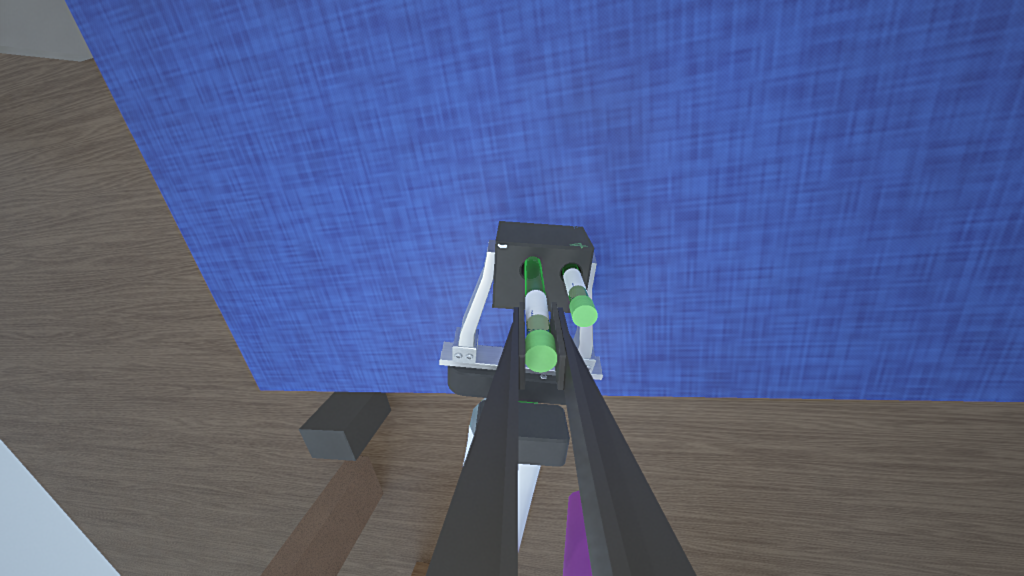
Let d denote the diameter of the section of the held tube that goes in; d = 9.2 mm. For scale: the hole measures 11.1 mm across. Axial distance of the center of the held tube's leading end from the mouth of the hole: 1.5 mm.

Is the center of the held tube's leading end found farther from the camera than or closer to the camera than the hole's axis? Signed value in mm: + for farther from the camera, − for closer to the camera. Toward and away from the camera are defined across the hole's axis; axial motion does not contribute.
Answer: -5

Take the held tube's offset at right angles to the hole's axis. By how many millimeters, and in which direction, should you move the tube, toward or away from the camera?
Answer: 5 mm away from the camera

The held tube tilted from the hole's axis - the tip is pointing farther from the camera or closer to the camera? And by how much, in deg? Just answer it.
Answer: 0 deg
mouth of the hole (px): [530, 270]
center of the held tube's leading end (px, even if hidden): [532, 263]
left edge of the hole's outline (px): [520, 271]
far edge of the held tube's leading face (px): [533, 270]
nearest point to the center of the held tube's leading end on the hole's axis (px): [530, 271]
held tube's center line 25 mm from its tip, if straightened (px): [534, 282]
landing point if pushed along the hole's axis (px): [532, 262]
